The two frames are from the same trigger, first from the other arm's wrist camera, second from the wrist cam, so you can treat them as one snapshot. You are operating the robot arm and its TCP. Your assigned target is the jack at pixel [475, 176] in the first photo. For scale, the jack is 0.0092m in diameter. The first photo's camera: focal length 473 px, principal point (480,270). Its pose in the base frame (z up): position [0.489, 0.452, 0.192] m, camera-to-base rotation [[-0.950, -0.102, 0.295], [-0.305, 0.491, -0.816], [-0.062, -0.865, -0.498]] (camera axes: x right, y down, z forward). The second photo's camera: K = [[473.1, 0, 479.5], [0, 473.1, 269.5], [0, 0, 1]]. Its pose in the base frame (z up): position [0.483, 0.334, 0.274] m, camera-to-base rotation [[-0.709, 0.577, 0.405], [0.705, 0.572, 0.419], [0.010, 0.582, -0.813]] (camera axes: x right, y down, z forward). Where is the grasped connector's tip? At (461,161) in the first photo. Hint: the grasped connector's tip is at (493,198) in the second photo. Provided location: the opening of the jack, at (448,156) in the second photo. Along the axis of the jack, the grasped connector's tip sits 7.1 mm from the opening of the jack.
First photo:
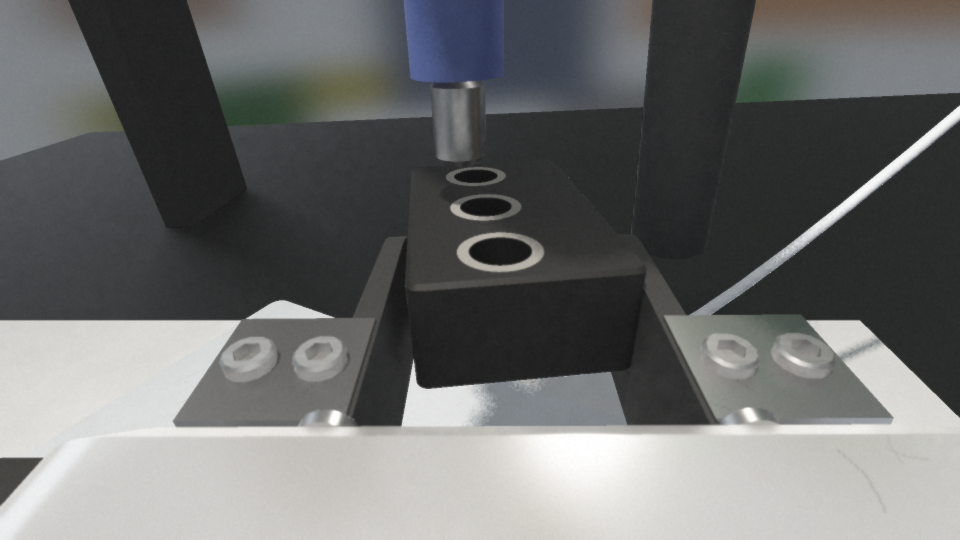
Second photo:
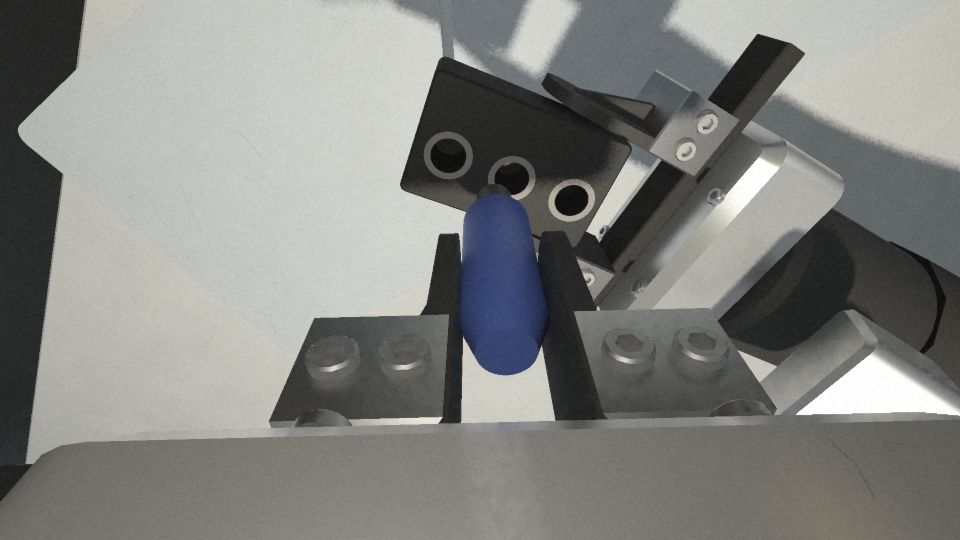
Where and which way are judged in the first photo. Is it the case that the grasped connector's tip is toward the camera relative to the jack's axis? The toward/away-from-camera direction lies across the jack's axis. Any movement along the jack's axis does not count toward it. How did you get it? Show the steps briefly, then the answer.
The first photo: tip at (461,161), jack at (475,176)
The second photo: tip at (493,198), jack at (448,156)
Let g be the gap along the axis, d the offset away from the first photo's camera, and s the offset to the right in the first photo
s ≈ -2.7 mm
In the first photo it looks 2.5 mm out along the axis: 0.95 g + 0.31 d = 2.5
In the second photo it looks 12.6 mm across the axis (right is positive): -0.96 d + 0.29 s = 12.6
Solving: g = 7.2 mm, d = -13.9 mm
Answer: yes
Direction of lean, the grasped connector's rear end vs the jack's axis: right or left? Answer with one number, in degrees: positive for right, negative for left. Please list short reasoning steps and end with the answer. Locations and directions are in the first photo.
Tip at (461,161)
20 mm back along its center line: (455,34)
If it were straight, that would be at (455,34)
The difference has a component of 0.2 px left
At about 6.47 px/mm, that's 0.2 / 6.47 = 0.0 mm
Its rear end leans asin(0.0 / 20) = 0° that way
Answer: 0
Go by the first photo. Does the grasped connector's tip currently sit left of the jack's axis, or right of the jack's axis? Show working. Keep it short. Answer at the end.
Tip at (461,161), jack at (475,176)
Gap along the axis ≈ 7.1 mm
Pushed straight in, it lands at (462,200)
Its miss has a component of 13.8 px left
Scale that way ≈ 5.12 px/mm
Offset = 13.8 / 5.12 = 2.7 mm
Answer: left
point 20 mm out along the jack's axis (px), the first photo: (472,72)
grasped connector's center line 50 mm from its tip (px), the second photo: (504,328)
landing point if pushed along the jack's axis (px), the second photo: (492,186)
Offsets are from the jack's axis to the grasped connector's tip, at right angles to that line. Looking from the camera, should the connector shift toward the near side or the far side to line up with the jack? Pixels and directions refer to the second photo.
Near side
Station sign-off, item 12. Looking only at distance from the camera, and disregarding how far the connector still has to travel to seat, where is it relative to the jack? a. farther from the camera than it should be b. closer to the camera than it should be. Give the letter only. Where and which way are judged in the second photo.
a
